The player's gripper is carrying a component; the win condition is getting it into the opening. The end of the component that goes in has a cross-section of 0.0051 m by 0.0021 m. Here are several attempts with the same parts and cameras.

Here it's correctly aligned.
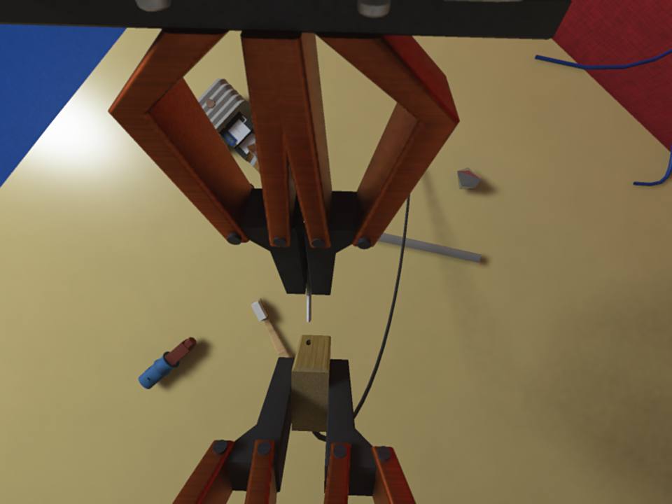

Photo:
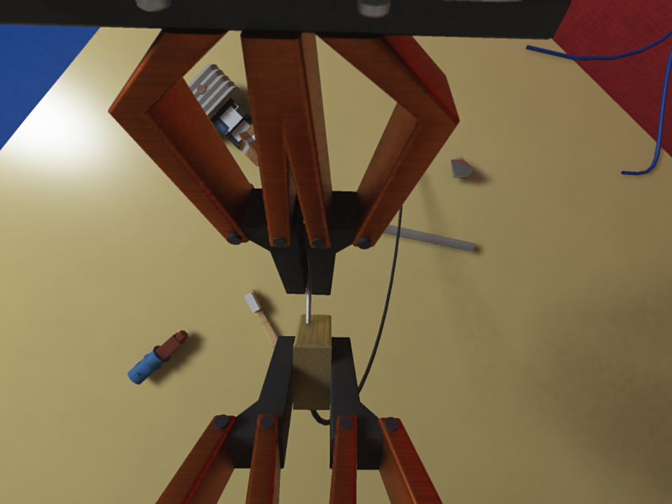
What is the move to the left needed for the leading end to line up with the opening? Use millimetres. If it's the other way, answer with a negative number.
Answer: -0.2
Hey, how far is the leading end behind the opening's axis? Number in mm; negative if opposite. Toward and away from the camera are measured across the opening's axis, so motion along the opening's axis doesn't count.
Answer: -2.2
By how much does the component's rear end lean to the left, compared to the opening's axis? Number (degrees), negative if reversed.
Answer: -1
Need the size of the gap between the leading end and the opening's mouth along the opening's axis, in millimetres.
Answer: 0.5 mm

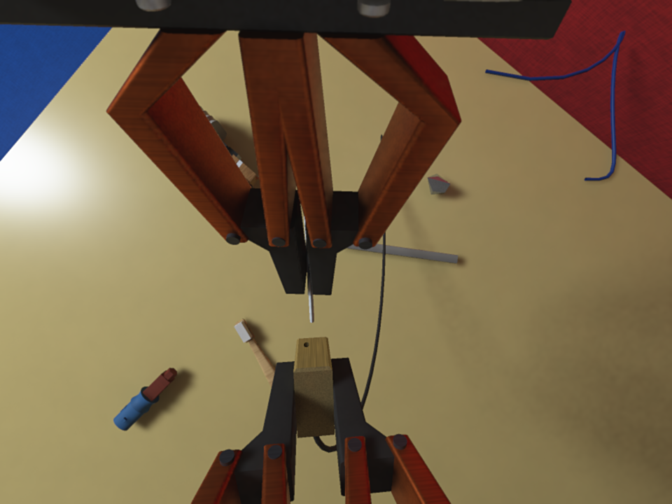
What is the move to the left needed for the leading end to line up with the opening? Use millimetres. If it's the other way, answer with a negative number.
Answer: 3.3
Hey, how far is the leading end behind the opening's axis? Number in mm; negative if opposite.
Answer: 1.9
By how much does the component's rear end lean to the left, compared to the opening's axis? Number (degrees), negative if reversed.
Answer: 0
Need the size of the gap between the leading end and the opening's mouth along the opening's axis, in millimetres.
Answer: 10.9 mm
